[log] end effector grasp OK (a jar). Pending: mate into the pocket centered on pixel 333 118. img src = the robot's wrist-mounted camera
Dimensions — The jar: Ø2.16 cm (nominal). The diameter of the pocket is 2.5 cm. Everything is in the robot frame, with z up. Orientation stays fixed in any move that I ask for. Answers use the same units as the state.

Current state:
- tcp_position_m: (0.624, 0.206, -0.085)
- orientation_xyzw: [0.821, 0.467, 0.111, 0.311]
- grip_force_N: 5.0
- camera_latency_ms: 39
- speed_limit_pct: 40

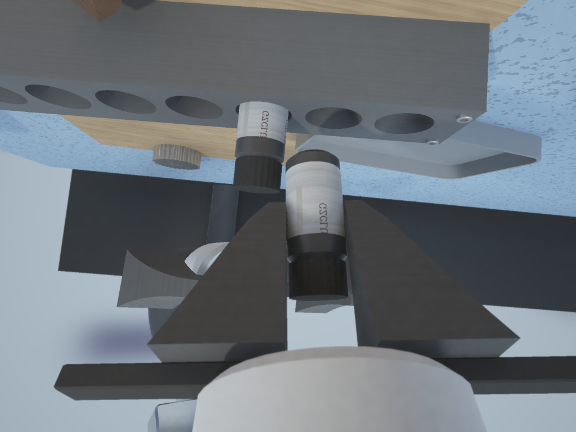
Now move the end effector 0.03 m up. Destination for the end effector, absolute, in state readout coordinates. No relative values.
(0.624, 0.206, -0.055)
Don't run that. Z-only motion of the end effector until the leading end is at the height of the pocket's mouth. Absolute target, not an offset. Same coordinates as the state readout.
(0.624, 0.206, -0.107)
